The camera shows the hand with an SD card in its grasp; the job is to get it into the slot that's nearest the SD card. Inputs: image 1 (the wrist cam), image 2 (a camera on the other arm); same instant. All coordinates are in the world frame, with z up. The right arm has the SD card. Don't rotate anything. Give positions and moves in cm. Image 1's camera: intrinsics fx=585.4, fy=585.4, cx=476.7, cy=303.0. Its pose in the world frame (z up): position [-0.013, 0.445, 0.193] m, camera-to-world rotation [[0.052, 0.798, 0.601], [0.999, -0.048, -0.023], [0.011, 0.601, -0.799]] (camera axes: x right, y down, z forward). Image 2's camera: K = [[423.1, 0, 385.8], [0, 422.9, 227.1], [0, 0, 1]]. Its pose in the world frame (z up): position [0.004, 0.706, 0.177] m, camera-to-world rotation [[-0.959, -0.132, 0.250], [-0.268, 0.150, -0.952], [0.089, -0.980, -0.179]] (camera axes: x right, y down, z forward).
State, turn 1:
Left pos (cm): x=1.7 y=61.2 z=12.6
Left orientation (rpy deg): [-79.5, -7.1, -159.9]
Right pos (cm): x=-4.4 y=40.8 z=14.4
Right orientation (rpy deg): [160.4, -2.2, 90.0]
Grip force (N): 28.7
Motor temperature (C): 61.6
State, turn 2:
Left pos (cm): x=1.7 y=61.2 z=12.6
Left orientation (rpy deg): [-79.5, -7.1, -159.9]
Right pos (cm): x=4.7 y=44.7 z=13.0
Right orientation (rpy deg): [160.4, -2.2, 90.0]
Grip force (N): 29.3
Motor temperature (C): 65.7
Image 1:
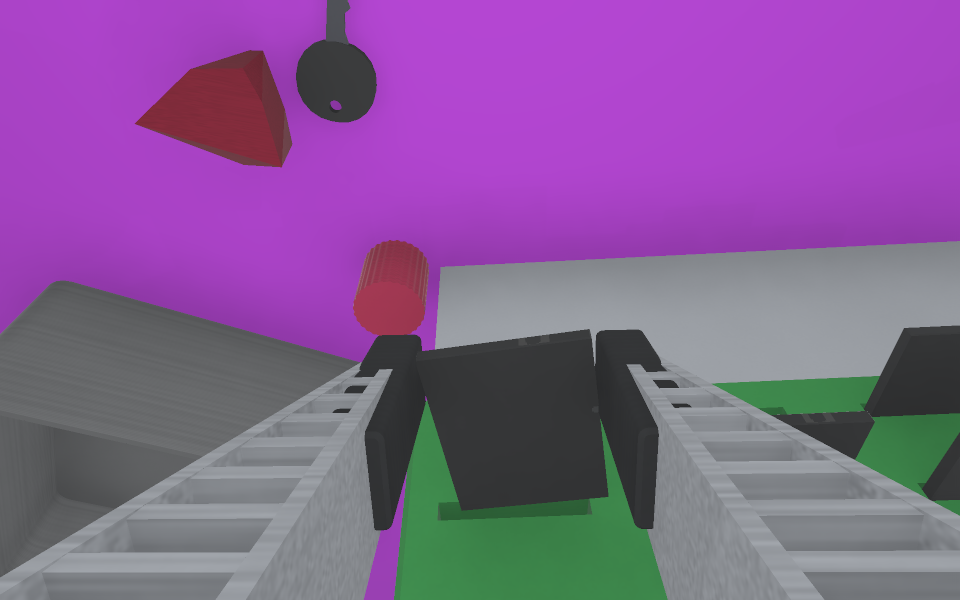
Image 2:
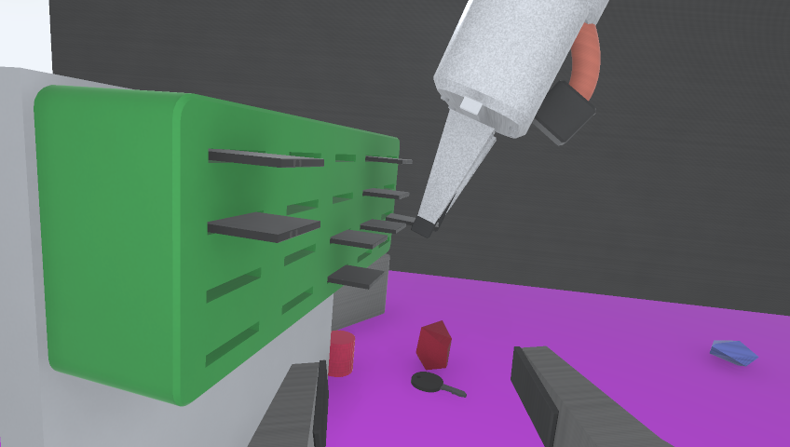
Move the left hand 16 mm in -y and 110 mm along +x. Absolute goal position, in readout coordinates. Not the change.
x=12.7 y=59.6 z=12.6
